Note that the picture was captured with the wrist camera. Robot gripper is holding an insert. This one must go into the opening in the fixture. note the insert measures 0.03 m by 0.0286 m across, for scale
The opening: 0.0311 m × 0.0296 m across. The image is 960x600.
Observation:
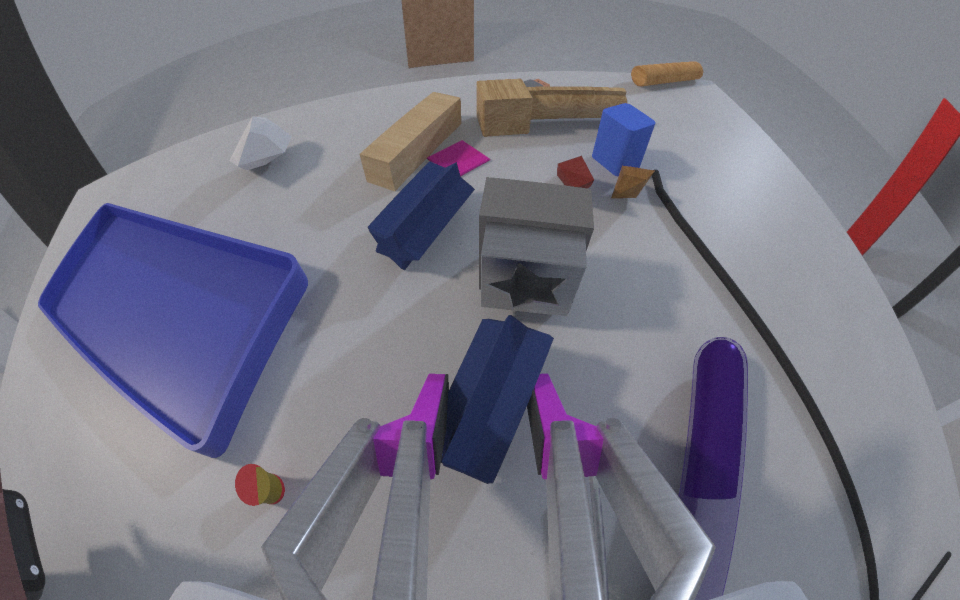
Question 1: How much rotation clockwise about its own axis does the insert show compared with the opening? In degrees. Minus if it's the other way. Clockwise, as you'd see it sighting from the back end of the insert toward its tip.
-1
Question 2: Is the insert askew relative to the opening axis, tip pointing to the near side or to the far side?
Near side
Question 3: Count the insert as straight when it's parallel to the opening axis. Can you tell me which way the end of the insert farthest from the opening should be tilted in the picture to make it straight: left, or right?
Right
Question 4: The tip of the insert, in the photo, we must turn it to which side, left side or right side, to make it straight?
left
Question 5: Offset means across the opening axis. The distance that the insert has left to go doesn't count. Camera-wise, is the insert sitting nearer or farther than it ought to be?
farther
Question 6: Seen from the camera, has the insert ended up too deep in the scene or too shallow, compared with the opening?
Too deep
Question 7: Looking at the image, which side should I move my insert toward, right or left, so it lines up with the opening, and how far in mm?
Right, 1.7 mm
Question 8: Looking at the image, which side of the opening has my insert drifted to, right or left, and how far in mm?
Left, 1.7 mm
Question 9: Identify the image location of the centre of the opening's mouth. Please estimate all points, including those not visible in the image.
(528, 289)
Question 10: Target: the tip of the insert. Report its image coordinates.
(521, 331)
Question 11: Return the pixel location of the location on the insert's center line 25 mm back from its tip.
(495, 390)
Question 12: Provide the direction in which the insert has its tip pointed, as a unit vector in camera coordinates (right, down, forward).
[0.40, -0.84, 0.37]
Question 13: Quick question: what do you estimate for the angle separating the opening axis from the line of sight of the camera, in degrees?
57
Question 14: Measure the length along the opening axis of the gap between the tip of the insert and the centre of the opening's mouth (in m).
0.0157
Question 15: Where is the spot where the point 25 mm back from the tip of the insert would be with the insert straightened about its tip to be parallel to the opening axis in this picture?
(515, 393)
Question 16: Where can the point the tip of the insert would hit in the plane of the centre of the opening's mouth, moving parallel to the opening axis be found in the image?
(524, 296)
